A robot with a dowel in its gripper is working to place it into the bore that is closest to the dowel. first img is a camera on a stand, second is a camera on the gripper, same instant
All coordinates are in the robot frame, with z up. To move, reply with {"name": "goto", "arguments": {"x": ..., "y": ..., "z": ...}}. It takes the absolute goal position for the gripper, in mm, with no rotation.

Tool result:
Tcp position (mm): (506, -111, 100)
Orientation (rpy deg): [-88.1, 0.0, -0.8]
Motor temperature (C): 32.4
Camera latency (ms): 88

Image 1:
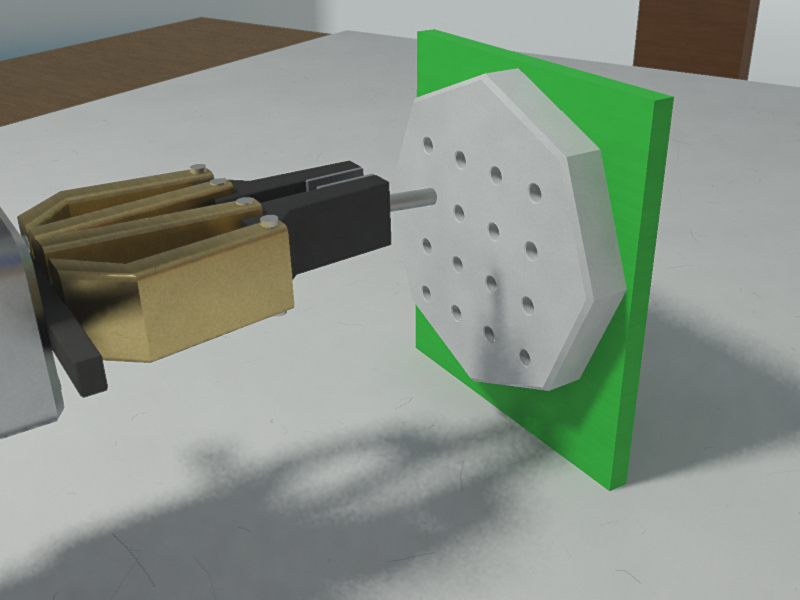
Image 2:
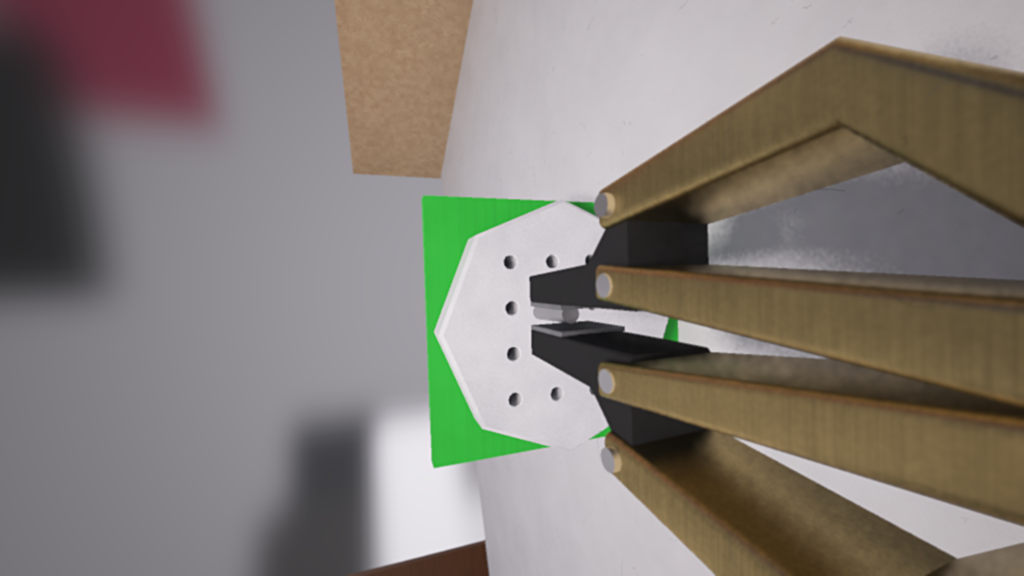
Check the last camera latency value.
88 ms
